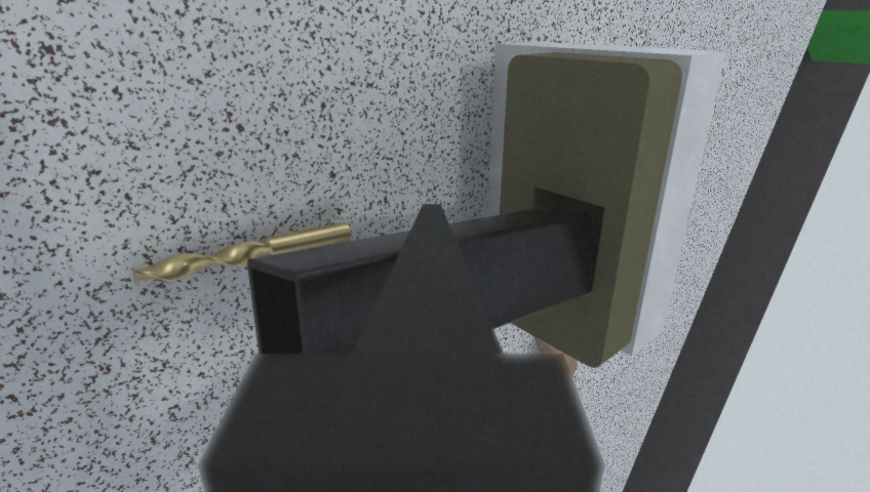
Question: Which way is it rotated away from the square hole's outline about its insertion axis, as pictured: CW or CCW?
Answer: CCW

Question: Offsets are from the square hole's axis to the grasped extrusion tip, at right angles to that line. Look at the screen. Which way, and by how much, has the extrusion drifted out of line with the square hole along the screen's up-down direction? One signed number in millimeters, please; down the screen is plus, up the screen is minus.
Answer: +4 mm

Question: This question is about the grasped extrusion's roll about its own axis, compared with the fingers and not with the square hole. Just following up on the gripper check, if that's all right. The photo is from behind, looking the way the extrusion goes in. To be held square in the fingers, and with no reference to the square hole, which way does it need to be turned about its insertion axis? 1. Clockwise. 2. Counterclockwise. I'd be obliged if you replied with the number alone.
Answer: 1

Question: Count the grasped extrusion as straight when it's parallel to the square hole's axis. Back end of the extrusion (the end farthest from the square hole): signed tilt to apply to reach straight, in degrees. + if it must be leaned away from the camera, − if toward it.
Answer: 4°

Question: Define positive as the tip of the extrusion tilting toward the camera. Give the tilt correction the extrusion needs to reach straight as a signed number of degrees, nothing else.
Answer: 4

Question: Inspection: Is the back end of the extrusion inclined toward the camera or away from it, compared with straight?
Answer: The back end is inclined 4° toward the camera.

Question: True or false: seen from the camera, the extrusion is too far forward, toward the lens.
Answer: False

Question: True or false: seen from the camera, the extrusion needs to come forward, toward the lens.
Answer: True

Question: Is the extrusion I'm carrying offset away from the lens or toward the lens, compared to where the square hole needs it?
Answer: It's offset away from the lens.

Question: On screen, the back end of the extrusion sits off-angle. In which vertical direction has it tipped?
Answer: Up

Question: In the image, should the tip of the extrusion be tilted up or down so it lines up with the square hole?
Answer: up
